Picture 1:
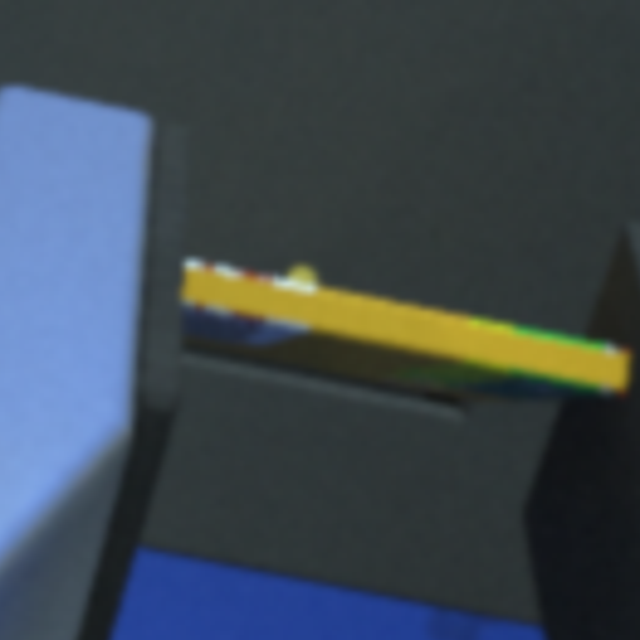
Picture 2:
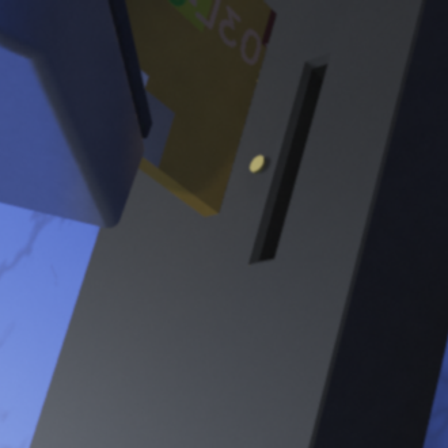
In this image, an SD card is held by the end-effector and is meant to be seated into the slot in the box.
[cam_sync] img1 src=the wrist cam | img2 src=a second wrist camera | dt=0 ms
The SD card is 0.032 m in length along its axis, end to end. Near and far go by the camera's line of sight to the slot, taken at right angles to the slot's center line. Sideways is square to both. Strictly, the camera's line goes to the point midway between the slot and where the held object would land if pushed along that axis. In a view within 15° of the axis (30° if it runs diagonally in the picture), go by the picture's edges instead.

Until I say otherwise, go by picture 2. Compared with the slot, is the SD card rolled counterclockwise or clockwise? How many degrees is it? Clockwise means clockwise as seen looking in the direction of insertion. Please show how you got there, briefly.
Across its leading end, its midline runs from (212, 216) to (270, 17)
Matched to the slot, that would run from (212, 216) to (270, 17)
So it's rolled about 0°
Answer: 0 degrees

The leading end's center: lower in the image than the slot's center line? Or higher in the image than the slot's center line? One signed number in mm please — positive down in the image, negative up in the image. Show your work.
Leading end at (242, 114), slot at (290, 157)
Gap along the axis ≈ 7.8 mm
Pushed straight in, it lands at (290, 155)
Its miss has a component of 1.2 px up in the image
Scale that way ≈ 9.46 px/mm
Offset = 1.2 / 9.46 = 0.1 mm
Answer: -0.1
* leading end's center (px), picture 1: (307, 350)
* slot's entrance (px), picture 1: (288, 353)
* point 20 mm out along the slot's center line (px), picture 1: (335, 342)
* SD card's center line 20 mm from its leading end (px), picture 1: (360, 336)
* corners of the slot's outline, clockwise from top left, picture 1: (116, 299), (465, 370), (460, 408), (109, 337)
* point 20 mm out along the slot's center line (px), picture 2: (157, 42)
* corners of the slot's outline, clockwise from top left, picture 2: (308, 65), (325, 59), (271, 255), (254, 258)
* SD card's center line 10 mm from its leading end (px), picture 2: (173, 55)
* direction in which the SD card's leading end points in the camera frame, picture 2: [0.64, 0.34, 0.69]
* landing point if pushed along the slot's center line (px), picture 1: (291, 354)
